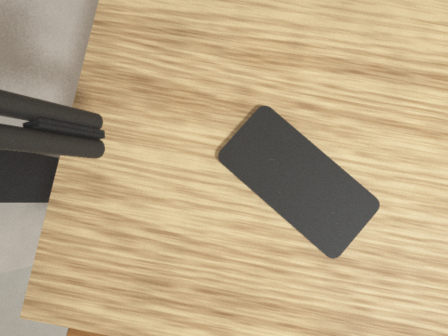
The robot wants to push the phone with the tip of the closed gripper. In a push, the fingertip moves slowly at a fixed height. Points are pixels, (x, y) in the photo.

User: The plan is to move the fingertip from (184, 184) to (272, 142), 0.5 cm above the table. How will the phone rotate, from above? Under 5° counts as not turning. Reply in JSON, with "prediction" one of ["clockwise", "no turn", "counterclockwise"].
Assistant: {"prediction": "clockwise"}
